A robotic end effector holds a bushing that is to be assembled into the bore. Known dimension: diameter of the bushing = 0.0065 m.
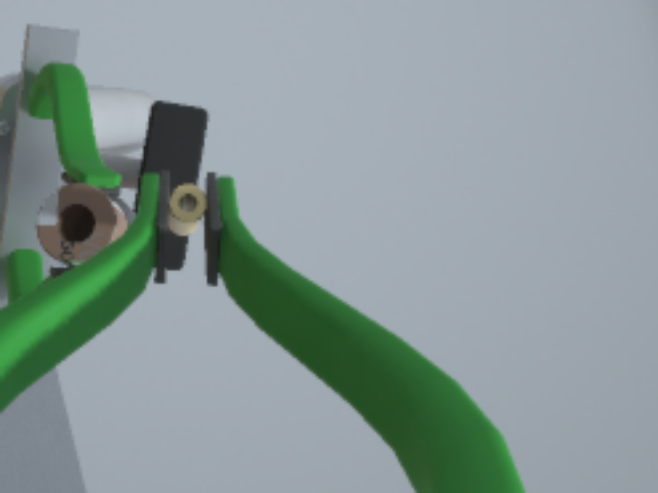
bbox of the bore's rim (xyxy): [57, 204, 95, 242]
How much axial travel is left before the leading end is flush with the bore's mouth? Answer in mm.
Can't tell exactly when looking along the axis: roughly 0 to 15 mm. A look from the side would settle it.
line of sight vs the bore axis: 10.0 deg
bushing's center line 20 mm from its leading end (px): (186, 210)
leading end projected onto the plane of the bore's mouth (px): (184, 220)
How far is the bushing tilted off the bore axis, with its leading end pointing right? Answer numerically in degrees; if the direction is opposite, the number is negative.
-3.7
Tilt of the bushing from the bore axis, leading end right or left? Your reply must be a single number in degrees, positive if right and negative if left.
-3.7
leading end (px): (183, 219)
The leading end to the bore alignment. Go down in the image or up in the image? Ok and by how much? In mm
0.4 mm down
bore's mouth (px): (76, 223)
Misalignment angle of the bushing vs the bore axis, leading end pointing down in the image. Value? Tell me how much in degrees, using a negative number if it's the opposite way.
0.4
